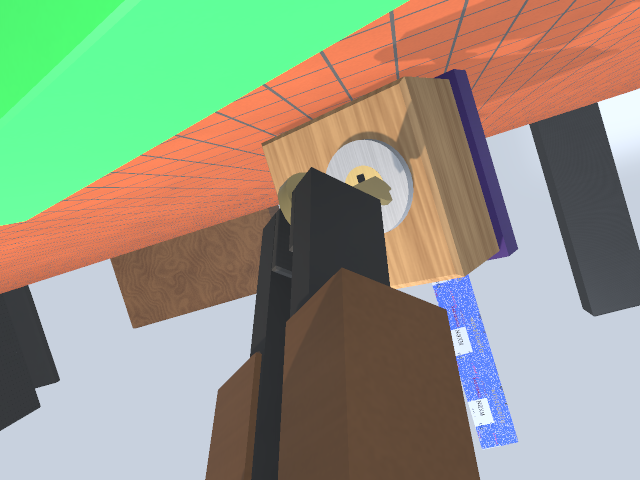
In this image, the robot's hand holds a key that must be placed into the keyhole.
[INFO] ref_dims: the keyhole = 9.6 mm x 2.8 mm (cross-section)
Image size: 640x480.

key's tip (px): (386, 187)
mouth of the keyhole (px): (364, 189)
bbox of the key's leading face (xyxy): [380, 182, 391, 193]
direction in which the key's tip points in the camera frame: [0.41, -0.25, 0.88]
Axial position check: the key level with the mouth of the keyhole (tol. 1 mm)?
no
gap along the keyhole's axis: 0.72 cm
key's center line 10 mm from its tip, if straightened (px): (369, 192)
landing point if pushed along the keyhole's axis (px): (397, 184)
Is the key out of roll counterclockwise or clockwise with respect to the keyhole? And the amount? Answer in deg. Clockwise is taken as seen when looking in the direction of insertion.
25 degrees counterclockwise
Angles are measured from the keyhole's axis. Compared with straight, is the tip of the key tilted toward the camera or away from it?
The tip is tilted 11° away from the camera.
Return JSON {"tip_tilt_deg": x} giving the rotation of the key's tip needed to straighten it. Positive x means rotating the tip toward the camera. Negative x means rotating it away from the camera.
{"tip_tilt_deg": 11}
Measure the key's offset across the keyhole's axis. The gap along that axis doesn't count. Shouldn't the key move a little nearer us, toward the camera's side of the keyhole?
No
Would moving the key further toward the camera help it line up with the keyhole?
No
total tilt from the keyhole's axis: 11 degrees
